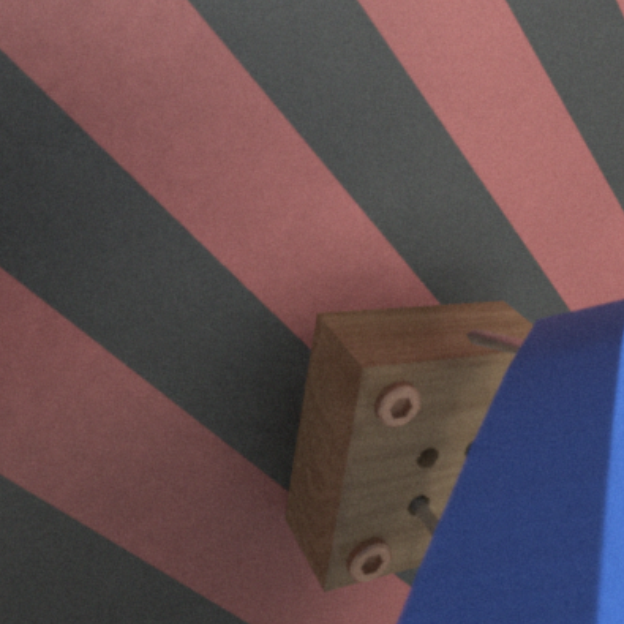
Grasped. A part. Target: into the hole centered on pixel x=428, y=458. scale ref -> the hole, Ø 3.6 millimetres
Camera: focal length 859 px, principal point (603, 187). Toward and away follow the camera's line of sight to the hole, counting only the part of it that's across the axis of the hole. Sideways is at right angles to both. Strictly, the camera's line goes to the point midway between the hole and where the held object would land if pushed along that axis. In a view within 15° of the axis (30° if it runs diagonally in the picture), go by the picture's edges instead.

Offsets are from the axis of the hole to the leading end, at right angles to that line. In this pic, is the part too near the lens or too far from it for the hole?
Too near

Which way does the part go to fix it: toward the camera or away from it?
Away from the camera, 13.8 mm.

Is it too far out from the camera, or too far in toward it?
Too far in toward the camera, 13.8 mm.

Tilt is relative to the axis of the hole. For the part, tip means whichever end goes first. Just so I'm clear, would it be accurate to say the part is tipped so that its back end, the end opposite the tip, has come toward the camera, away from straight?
Yes

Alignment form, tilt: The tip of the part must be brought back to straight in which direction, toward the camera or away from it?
The tip must be brought back 20° toward the camera.

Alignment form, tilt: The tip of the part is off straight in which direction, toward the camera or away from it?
The tip is off straight by 20° away from the camera.

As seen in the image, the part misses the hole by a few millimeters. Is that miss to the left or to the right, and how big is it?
To the right, 16.4 mm

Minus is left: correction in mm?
-16.4 mm

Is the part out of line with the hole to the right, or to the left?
right
